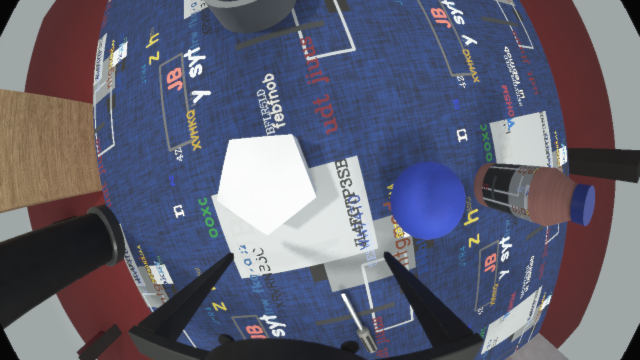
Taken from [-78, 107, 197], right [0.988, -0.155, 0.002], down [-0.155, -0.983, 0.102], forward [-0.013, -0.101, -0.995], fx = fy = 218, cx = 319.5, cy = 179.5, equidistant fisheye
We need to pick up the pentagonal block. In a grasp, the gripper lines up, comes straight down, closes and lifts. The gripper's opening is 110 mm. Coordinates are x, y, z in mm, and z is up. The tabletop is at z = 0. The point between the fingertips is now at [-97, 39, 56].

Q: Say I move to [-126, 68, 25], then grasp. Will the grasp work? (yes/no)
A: no

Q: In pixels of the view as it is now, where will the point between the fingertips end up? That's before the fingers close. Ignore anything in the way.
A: [268, 213]

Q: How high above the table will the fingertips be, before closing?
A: 25 mm

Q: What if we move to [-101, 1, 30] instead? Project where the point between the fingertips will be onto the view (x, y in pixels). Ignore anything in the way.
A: [312, 282]

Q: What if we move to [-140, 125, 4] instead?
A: [249, 149]

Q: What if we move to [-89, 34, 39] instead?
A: [319, 252]

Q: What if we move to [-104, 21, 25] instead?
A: [305, 261]

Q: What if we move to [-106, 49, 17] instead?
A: [297, 229]

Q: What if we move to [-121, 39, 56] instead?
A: [274, 261]

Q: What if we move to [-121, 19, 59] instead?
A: [280, 286]

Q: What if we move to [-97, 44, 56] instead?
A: [306, 252]
